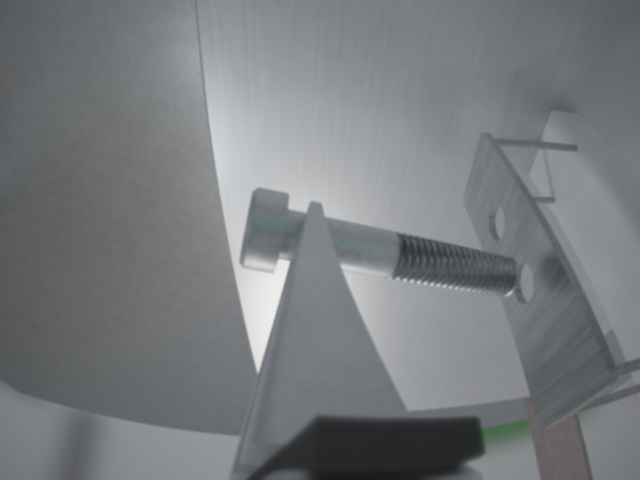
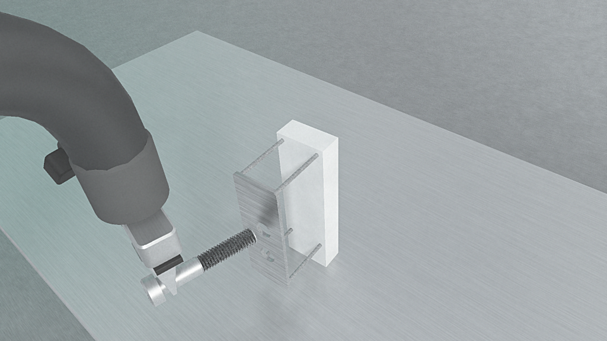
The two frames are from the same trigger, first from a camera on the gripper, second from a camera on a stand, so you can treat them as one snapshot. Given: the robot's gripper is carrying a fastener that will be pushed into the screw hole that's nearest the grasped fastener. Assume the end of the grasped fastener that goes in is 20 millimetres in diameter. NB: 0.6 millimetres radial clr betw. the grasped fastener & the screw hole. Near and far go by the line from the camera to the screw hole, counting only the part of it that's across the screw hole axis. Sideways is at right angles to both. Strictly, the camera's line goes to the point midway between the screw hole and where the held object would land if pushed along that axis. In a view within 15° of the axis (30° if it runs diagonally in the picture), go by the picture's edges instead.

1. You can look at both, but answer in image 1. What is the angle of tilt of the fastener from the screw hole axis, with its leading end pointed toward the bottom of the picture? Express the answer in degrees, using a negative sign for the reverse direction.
10

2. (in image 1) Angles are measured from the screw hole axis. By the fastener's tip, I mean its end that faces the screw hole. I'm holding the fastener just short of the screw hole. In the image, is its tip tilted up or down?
Down
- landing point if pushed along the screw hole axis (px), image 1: x=526, y=275
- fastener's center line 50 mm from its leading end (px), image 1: x=420, y=260
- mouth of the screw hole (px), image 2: x=263, y=230

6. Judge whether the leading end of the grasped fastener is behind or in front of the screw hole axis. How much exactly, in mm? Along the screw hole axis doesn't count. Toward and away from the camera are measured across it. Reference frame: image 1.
in front, 4 mm

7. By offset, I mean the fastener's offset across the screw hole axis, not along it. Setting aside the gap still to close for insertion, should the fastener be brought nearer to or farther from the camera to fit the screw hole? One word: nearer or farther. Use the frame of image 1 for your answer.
farther
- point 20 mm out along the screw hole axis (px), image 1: x=488, y=285
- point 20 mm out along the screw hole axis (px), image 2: x=251, y=241

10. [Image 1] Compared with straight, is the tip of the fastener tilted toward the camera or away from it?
The tip is tilted 15° away from the camera.

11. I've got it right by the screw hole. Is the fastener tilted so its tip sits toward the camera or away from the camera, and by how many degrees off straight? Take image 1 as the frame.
Tip away from the camera, 15°
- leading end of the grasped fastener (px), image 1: x=507, y=277

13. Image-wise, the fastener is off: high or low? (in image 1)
High

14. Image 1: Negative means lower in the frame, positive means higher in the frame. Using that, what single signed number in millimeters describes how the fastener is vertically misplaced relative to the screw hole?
+4 mm
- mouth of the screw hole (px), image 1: x=522, y=283
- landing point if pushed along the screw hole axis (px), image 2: x=259, y=228
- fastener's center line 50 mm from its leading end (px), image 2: x=212, y=257
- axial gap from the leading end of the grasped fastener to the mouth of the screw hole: 11 mm
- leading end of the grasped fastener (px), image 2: x=252, y=234
